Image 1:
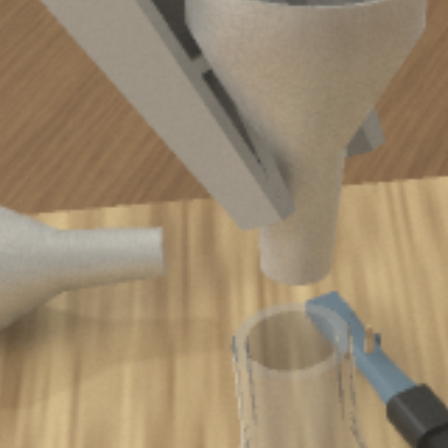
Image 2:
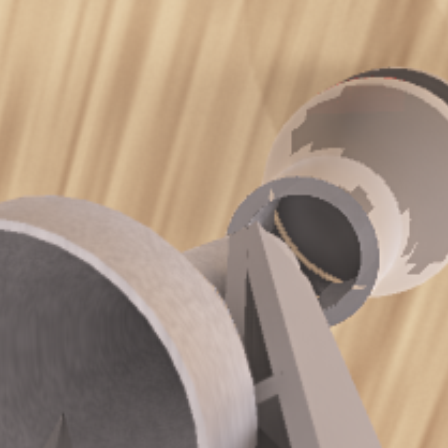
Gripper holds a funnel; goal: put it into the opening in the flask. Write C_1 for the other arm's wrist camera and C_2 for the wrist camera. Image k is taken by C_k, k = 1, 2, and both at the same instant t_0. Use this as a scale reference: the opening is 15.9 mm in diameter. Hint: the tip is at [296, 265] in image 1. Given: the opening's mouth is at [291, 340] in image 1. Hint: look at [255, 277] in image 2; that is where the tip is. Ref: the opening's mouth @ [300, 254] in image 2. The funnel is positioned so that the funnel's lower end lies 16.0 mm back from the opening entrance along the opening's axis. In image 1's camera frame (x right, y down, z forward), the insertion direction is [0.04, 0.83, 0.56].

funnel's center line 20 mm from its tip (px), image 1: [299, 161]
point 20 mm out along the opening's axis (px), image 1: [282, 246]
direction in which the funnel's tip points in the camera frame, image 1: [-0.06, 0.85, 0.52]
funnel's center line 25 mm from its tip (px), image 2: [166, 334]
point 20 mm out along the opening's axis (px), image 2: [261, 292]
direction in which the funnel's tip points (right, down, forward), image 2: [0.42, -0.25, 0.87]
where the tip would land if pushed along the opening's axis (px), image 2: [287, 249]
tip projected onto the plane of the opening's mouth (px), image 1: [302, 339]
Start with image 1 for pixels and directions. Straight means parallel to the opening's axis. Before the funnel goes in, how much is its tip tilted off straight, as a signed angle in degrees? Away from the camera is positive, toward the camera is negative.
-2°
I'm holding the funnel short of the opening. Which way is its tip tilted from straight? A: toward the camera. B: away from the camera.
A
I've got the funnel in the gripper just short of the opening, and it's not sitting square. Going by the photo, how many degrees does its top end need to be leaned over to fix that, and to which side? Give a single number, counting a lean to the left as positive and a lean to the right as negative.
6°
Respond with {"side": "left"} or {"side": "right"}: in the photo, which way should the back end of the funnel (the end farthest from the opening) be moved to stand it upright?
{"side": "left"}
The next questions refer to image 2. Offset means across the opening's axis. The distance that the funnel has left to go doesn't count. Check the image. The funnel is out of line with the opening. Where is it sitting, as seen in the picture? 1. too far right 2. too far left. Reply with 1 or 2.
2
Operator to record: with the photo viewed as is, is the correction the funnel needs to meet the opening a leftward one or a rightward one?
Rightward
